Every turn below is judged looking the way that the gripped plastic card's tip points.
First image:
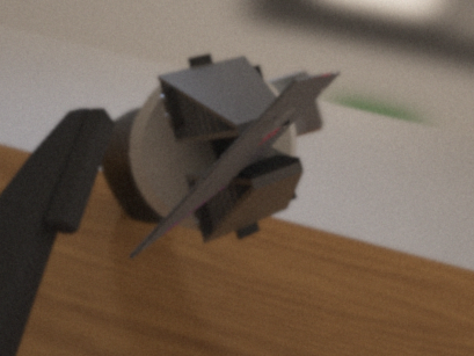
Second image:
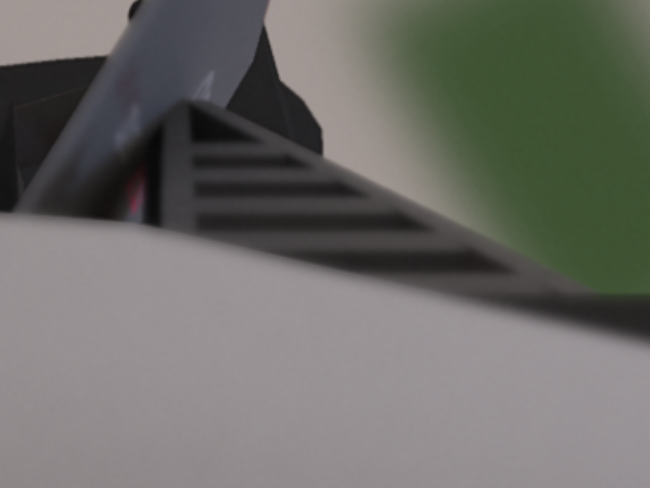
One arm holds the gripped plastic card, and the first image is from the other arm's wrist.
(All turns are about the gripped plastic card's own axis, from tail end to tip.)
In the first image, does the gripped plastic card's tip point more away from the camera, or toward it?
Toward
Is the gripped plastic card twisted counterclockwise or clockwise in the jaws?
Clockwise
